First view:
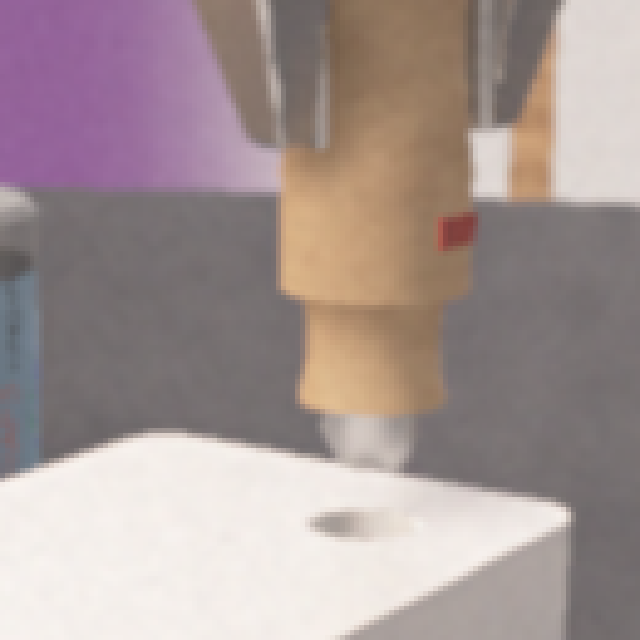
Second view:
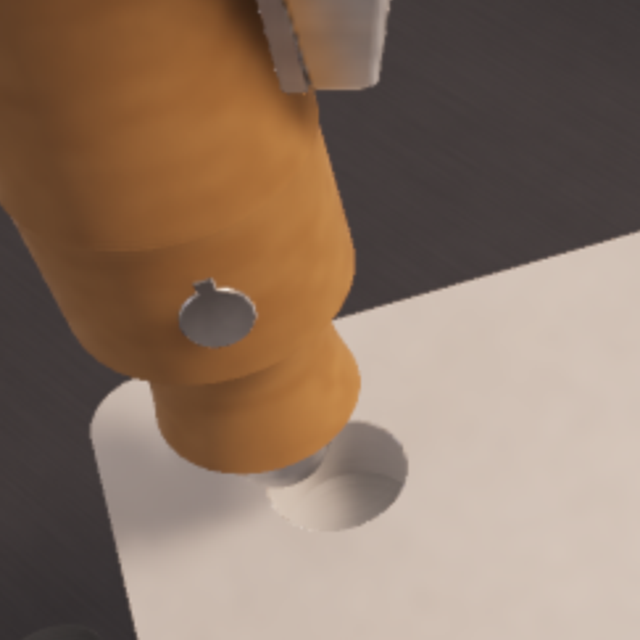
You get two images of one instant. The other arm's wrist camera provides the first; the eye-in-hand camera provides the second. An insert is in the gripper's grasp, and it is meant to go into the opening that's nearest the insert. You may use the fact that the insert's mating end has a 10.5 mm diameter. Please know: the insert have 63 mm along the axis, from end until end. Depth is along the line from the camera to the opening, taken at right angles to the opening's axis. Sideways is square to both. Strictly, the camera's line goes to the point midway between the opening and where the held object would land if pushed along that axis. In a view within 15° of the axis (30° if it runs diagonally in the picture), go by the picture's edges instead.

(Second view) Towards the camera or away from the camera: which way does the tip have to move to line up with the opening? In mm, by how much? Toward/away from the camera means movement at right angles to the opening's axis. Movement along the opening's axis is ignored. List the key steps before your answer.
The second view: tip at (282, 453), opening at (337, 473)
The first view: tip at (371, 462), opening at (362, 523)
Let g be the gap along the axis, d the offset away from the second view's camera, and s the offset to the right in the second view
s ≈ -3.7 mm
In the second view it looks 2.9 mm out along the axis: 0.66 g + 0.75 d + 0.02 s = 2.9
In the first view it looks 6.7 mm out along the axis: 0.96 g - 0.14 d - 0.25 s = 6.7
Solving: g = 5.8 mm, d = -1.2 mm
Answer: Away, 1.2 mm

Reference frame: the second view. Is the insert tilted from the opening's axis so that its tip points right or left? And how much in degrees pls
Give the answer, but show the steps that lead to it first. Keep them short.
Tip at (282, 453)
30 mm back along its center line: (160, 151)
If it were straight, that would be at (160, 151)
The difference has a component of 0.0 px right
At about 15.88 px/mm, that's 0.0 / 15.88 = 0.0 mm
Its upper end leans asin(0.0 / 30) = 0° that way
Answer: 0 degrees
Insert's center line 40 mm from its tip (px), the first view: (377, 95)
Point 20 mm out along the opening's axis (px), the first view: (366, 342)
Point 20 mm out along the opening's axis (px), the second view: (276, 303)
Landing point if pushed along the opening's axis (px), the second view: (300, 497)
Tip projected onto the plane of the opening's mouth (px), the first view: (370, 514)

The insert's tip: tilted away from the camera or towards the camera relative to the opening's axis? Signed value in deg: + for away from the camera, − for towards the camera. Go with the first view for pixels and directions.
0
